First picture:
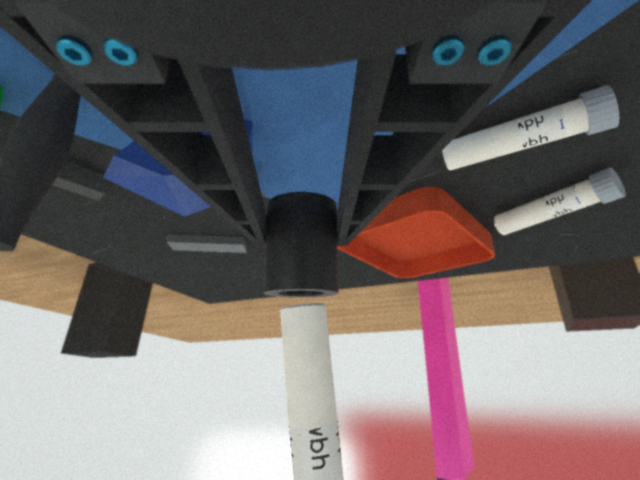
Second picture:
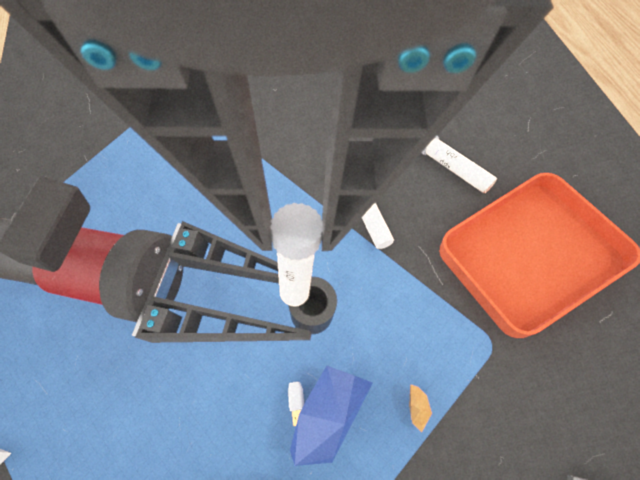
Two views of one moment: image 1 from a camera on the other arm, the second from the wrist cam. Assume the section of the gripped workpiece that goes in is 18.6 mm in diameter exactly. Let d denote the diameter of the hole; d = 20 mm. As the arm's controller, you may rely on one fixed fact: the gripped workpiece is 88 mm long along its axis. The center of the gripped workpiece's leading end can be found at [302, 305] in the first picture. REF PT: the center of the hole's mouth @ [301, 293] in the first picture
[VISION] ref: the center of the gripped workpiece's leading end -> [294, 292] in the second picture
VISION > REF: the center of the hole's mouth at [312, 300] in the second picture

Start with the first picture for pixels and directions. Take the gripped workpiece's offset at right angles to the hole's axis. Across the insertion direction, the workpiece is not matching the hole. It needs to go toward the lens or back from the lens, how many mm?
Back from the lens, 12.4 mm.

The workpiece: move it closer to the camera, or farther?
Farther

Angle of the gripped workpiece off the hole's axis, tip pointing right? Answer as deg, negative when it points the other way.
-6

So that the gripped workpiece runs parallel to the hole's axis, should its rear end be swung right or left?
Left
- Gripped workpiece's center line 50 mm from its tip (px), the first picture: [314, 441]
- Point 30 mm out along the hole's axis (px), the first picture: [300, 365]
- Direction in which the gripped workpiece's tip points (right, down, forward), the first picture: [-0.10, -0.96, 0.25]
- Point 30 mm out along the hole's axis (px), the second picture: [313, 288]
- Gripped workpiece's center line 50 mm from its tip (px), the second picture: [295, 260]
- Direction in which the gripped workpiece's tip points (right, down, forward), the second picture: [-0.05, 0.48, 0.88]
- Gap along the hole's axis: 6.2 mm
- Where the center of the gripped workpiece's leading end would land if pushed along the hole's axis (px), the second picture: [294, 294]
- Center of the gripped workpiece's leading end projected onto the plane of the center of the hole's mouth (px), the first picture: [302, 290]
